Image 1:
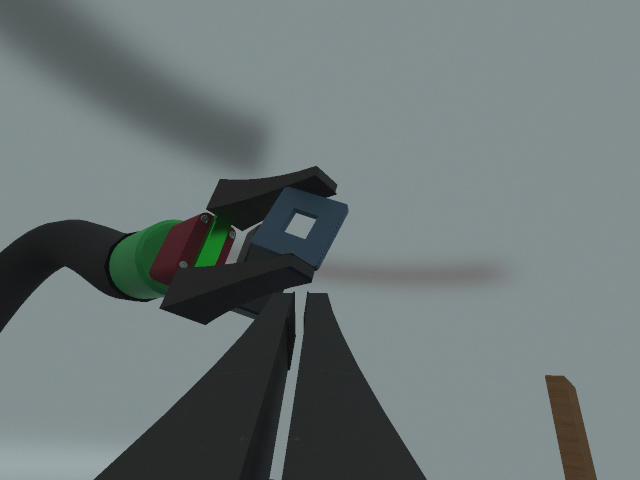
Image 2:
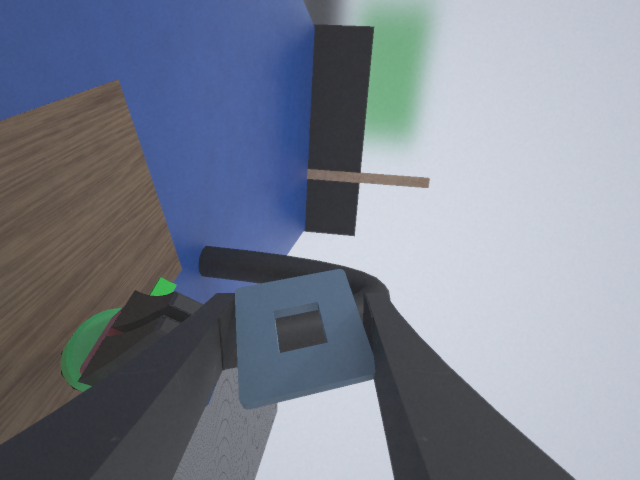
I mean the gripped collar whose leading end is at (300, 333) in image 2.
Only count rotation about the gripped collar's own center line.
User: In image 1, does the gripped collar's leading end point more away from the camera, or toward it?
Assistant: Toward
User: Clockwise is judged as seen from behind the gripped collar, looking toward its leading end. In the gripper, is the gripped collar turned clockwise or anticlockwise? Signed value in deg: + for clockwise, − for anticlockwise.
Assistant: -13
